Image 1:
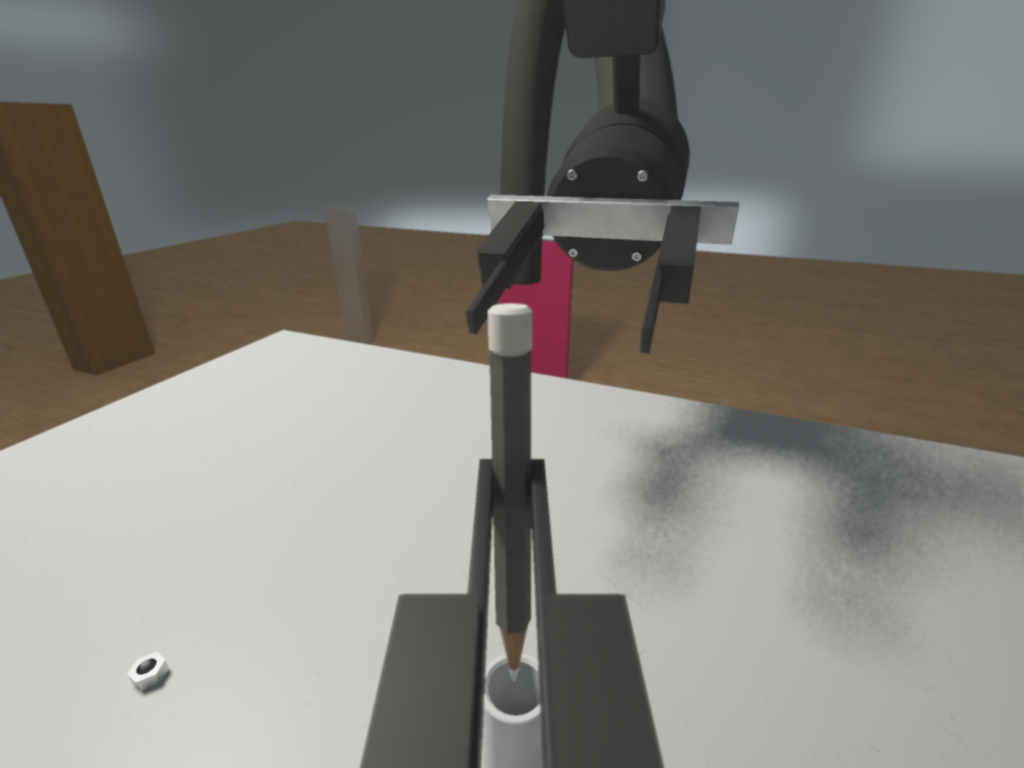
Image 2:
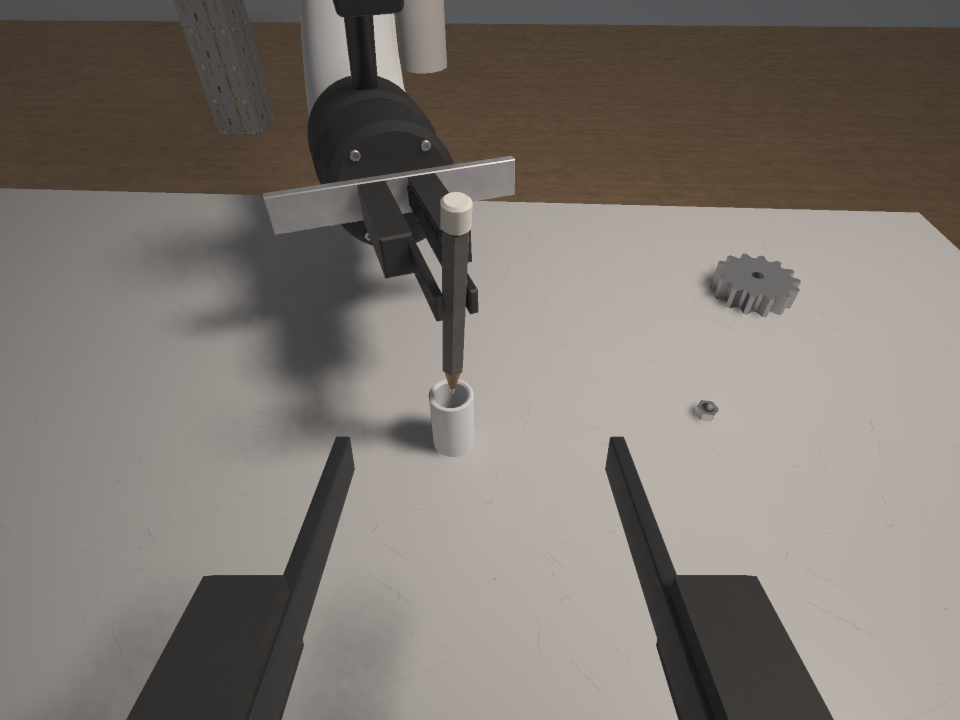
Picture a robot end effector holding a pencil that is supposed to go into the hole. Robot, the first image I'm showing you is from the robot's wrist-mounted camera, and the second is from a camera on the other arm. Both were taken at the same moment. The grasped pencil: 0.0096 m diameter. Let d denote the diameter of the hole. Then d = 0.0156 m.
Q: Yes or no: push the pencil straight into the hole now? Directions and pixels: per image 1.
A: No. Tilt the pencil's back end 10° nearer to the camera, pivoting on its lower end. Then push it straight in.
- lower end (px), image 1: (514, 680)
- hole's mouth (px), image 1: (515, 685)
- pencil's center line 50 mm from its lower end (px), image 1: (512, 520)
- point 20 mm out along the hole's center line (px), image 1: (515, 635)
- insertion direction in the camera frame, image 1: [0.00, 0.90, 0.44]
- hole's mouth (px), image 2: (451, 393)
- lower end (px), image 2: (452, 392)
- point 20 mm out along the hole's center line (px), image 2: (448, 362)
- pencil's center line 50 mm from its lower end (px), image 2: (453, 319)
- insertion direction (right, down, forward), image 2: [0.01, 0.72, 0.69]
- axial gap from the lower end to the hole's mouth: 1.1 mm
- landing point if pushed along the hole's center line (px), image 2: (452, 394)
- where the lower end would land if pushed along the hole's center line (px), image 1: (514, 682)
